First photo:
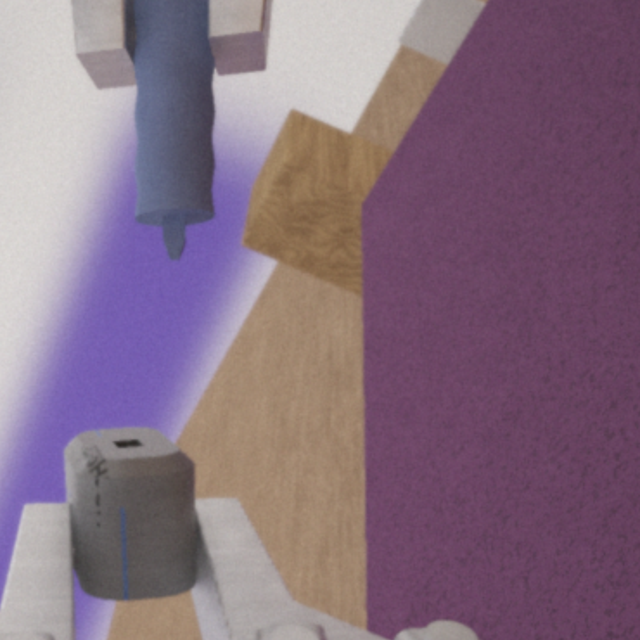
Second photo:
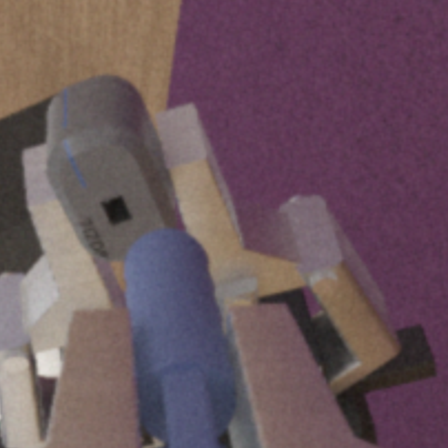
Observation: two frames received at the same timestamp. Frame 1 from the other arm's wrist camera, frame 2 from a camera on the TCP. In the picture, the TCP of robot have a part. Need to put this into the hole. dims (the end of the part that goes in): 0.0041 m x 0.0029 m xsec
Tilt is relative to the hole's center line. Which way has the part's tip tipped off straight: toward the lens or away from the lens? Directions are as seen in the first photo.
Toward the lens, by 9°.

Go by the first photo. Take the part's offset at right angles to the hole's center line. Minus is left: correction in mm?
-7 mm

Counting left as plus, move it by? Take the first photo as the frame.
7 mm

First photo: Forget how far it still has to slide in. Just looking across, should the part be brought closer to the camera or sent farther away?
closer

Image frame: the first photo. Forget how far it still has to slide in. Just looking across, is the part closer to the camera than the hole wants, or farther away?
farther away

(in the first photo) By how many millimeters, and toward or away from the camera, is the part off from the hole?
8 mm away from the camera.
